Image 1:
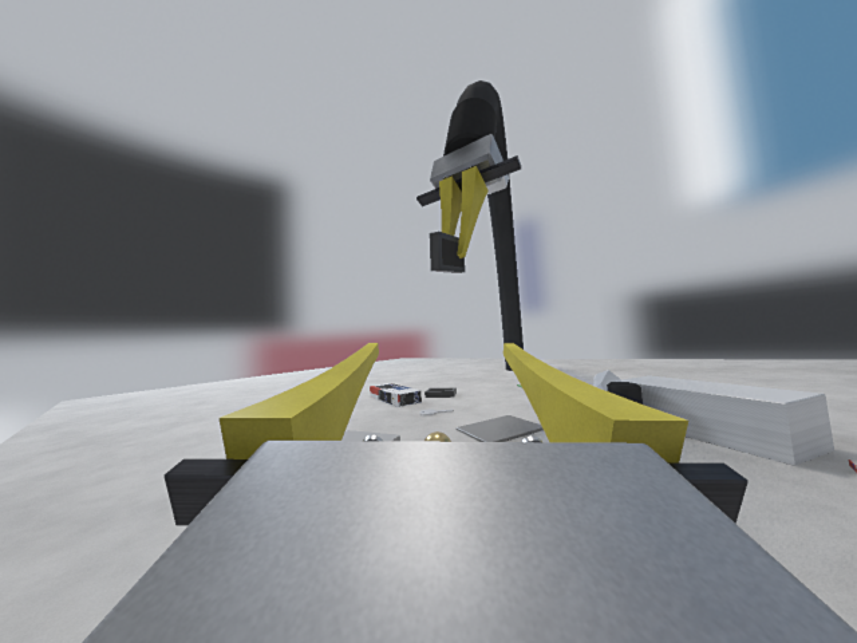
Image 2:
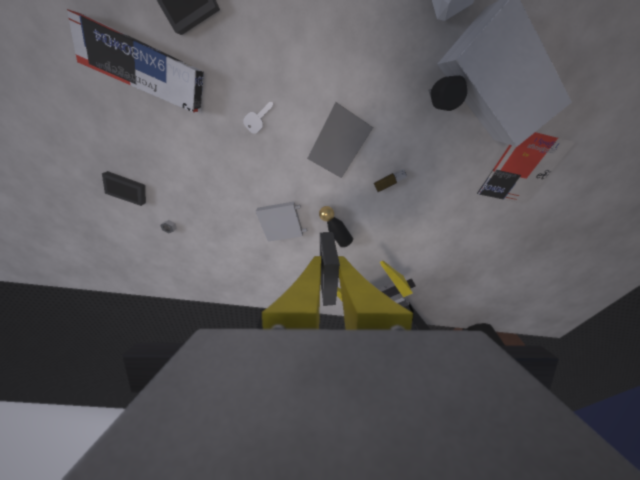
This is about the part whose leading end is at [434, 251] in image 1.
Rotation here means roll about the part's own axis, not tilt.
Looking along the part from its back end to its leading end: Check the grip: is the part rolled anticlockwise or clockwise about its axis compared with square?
Anticlockwise
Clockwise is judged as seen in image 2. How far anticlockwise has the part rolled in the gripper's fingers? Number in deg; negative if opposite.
6
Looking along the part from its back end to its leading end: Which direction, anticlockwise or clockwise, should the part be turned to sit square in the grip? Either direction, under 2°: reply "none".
Clockwise
